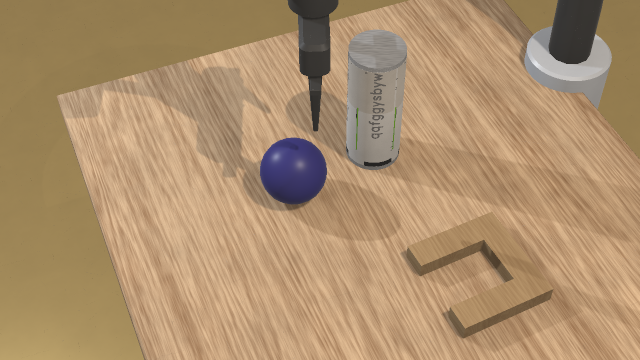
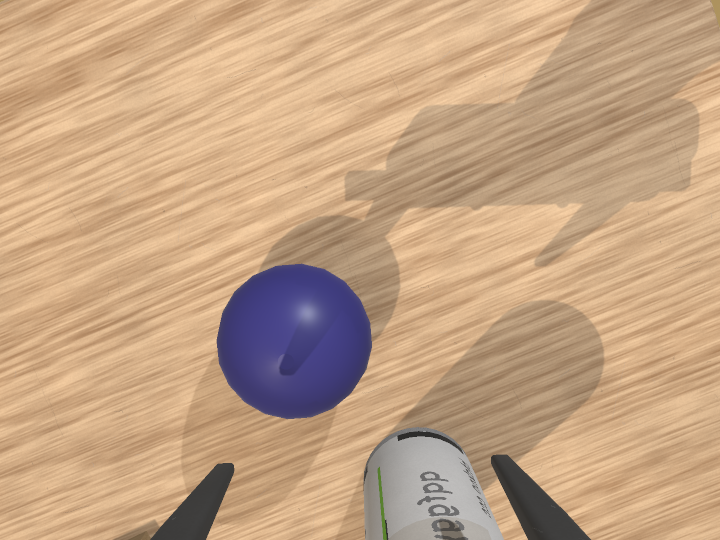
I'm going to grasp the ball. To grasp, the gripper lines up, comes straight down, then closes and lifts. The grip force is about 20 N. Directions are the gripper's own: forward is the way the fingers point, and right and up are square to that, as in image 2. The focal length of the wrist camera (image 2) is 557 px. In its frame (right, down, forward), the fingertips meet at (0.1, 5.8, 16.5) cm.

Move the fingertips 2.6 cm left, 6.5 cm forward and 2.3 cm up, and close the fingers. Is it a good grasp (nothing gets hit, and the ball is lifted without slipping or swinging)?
Yes

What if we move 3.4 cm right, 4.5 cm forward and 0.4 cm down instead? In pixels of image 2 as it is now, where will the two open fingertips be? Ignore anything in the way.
(349, 418) and (551, 412)
